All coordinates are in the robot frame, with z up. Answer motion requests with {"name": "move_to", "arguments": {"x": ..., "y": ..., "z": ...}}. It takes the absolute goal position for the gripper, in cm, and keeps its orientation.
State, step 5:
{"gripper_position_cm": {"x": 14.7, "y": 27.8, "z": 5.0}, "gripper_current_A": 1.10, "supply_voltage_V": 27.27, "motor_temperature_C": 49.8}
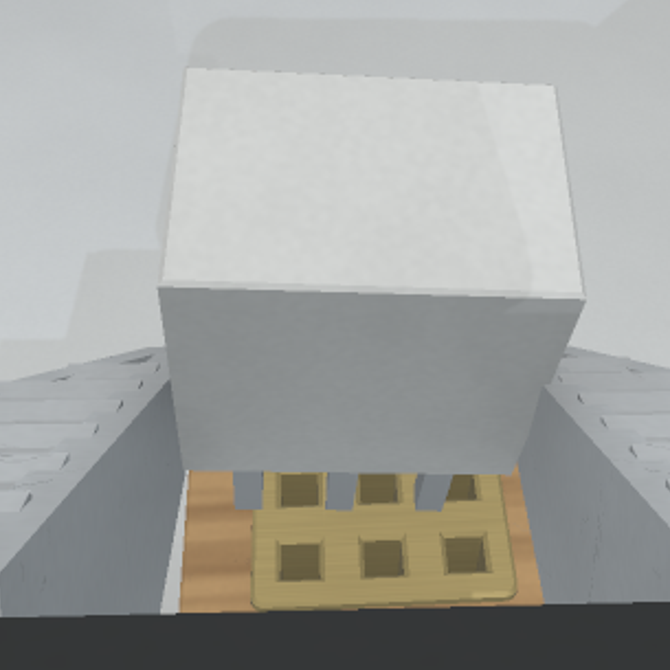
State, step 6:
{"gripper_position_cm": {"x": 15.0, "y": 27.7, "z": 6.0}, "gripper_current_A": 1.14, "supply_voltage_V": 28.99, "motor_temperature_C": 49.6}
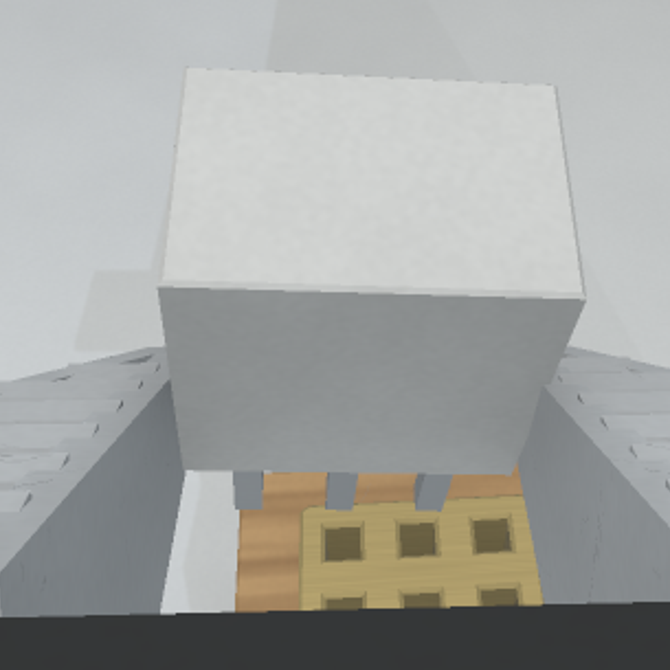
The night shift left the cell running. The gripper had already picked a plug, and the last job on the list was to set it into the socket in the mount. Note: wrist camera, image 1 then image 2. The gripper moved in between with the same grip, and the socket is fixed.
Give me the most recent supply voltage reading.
28.99 V
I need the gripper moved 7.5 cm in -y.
{"name": "move_to", "arguments": {"x": 15.0, "y": 20.2, "z": 6.0}}
